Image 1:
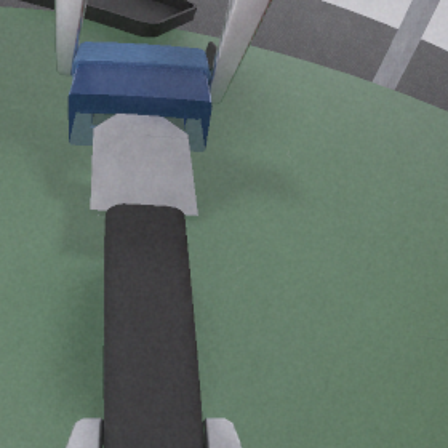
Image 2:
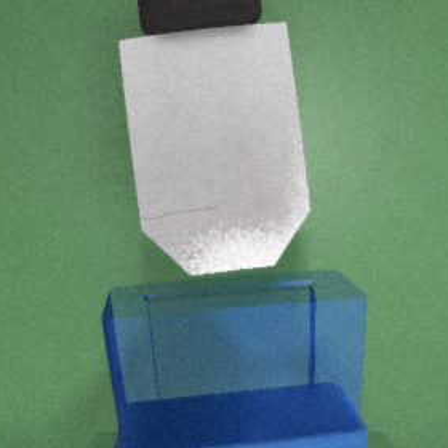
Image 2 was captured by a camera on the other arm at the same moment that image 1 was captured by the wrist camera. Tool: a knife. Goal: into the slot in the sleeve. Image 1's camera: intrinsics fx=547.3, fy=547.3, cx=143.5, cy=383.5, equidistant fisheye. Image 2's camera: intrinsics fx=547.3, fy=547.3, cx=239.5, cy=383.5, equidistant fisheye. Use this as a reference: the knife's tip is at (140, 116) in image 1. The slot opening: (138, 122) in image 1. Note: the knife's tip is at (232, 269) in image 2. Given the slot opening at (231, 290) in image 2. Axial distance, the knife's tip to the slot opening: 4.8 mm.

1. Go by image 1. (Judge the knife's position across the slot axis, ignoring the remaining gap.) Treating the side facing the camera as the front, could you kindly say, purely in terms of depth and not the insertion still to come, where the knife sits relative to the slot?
In front of it

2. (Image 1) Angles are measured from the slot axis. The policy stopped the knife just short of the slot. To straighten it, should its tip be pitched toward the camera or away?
Its tip should be pitched away from the camera.

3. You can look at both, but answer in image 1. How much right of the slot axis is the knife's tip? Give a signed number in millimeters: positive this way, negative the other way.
0

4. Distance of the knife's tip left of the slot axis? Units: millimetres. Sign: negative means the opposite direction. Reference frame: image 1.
0

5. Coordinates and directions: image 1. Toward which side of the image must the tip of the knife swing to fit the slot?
Right

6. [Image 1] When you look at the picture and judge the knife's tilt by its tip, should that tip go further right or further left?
The tip should go further right.
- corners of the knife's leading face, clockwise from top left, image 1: (117, 113), (162, 116), (162, 119), (117, 116)
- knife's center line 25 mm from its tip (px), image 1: (142, 175)
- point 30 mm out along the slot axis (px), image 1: (136, 177)
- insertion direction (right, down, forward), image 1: [0.01, -0.83, 0.56]
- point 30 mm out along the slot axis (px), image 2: (221, 108)
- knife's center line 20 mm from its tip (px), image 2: (216, 143)
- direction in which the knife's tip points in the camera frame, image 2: [0.12, 0.95, 0.29]
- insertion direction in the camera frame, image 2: [0.04, 0.89, 0.45]
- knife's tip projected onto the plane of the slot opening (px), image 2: (233, 299)
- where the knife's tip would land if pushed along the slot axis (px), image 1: (140, 108)
